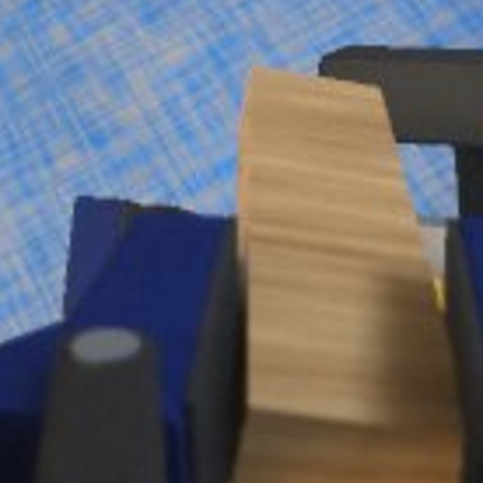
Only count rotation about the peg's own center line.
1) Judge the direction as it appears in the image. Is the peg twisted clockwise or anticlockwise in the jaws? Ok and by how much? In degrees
11° clockwise
